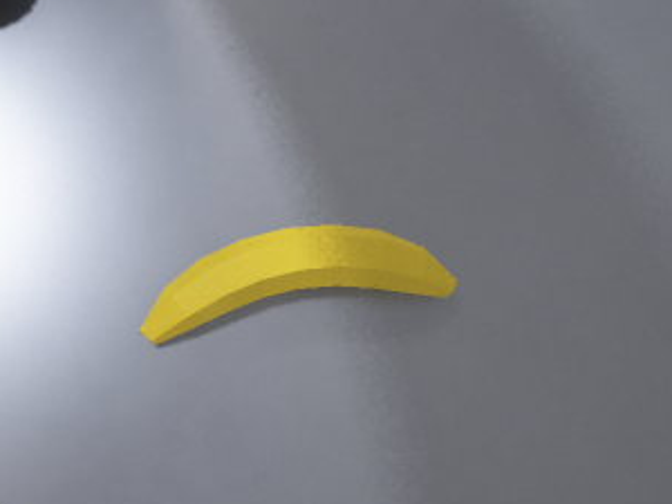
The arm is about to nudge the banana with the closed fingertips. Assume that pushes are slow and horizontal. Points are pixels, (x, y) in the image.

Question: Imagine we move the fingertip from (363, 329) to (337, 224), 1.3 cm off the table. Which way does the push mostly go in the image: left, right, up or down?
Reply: up

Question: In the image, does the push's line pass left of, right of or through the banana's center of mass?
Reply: Right of it

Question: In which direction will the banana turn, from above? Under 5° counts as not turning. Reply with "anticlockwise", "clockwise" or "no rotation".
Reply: anticlockwise
